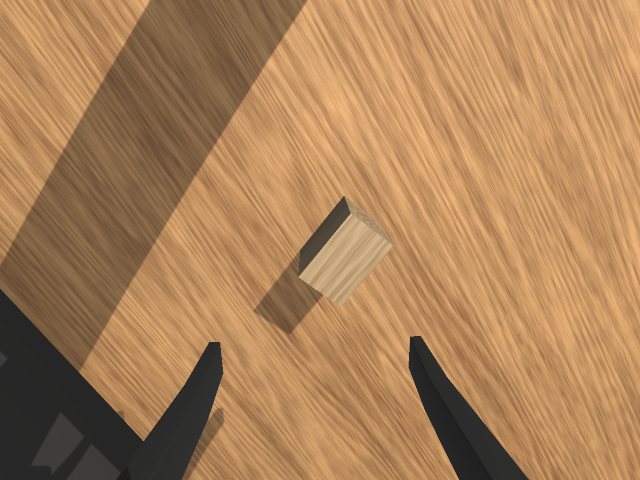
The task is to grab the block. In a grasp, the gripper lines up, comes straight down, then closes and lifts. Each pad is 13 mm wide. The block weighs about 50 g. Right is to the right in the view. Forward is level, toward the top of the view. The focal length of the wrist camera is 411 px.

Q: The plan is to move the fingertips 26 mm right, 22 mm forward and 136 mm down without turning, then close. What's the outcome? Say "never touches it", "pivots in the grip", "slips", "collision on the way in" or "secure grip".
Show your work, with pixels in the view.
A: Open fingertips: (301, 209) and (403, 207)
Their height above the table: 15 mm
Way in: clear.
The fingers overlap it by 35 mm from their tips.
They meet a corner or a slope.
That's too steep for friction to hold.
Answer: slips

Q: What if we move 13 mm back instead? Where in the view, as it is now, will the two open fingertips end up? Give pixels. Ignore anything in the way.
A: (224, 387) and (406, 381)

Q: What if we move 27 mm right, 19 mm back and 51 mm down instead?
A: (300, 331) and (437, 327)

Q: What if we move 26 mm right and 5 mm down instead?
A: (295, 348) and (475, 343)

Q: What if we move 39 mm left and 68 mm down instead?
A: (173, 282) and (305, 278)
